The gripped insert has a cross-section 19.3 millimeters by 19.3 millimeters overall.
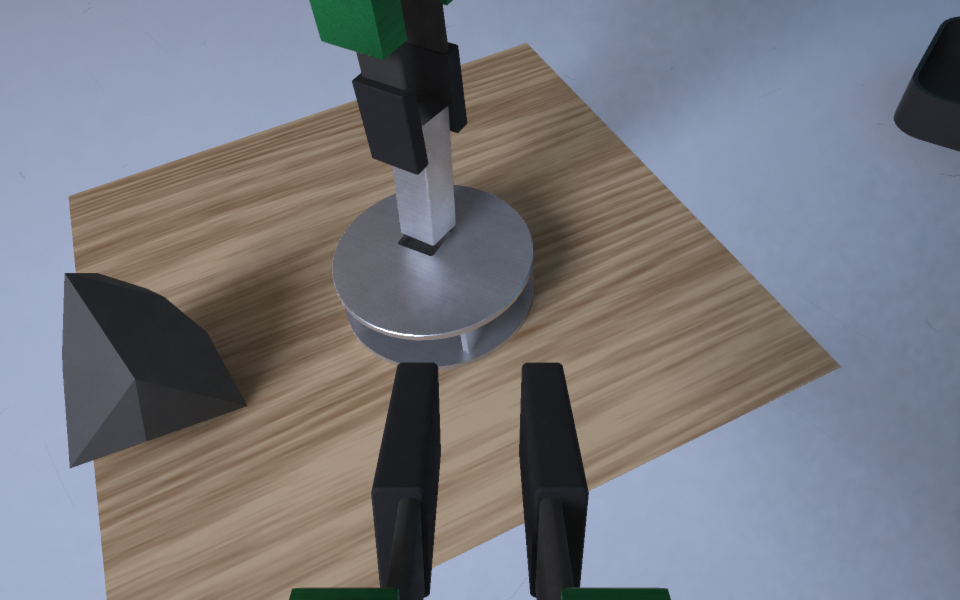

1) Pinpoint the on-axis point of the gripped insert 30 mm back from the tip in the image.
[423, 174]
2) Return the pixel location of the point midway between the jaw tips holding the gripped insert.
[420, 140]
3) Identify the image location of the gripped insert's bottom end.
[428, 227]
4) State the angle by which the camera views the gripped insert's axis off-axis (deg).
51°
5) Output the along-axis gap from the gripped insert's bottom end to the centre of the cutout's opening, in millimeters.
3.4 mm
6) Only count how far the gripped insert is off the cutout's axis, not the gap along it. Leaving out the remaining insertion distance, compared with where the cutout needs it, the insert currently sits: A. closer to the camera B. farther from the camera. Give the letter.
B
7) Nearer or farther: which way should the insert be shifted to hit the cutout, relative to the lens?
Nearer
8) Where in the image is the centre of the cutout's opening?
[425, 236]
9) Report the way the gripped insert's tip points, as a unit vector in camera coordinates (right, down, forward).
[0.02, 0.70, 0.71]
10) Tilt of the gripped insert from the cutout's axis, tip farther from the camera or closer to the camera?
Closer
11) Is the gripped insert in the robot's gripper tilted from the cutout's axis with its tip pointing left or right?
Left
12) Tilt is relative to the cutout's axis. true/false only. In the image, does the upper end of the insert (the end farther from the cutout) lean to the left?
false
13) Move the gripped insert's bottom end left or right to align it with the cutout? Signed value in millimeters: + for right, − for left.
-2.3
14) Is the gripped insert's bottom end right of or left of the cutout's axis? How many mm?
Right, 2.3 mm
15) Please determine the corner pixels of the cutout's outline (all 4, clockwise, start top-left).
[418, 216], [453, 228], [432, 256], [396, 243]
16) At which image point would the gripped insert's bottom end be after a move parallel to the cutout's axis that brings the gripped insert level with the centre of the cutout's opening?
[429, 232]
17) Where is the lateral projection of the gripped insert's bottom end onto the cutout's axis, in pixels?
[424, 231]
